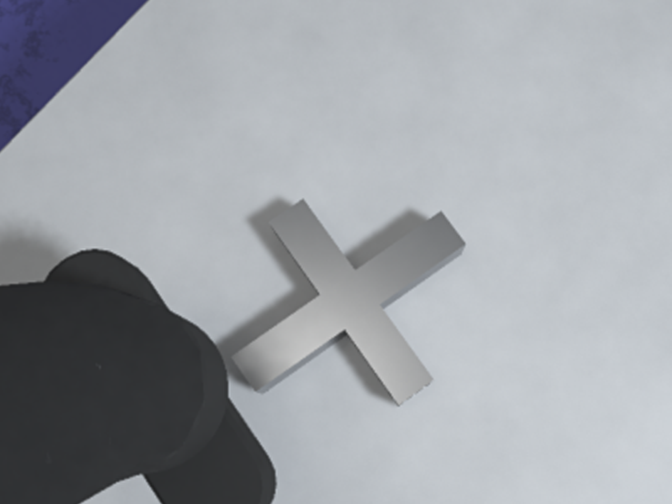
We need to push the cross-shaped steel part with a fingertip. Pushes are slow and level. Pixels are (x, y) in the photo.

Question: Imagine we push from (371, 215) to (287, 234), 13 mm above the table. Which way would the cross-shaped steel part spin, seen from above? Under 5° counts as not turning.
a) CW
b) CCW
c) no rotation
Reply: b
